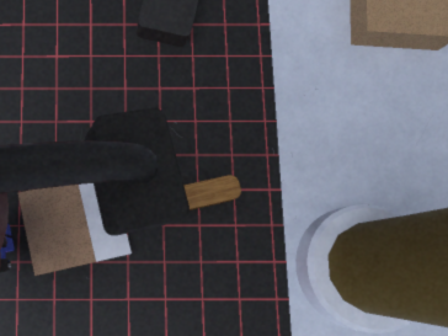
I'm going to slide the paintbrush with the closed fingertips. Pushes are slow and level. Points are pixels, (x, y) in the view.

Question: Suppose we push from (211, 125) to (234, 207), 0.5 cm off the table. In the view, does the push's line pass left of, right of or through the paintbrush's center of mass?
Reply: Right of it

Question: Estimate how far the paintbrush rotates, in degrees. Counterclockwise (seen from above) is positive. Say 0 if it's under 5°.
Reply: -17
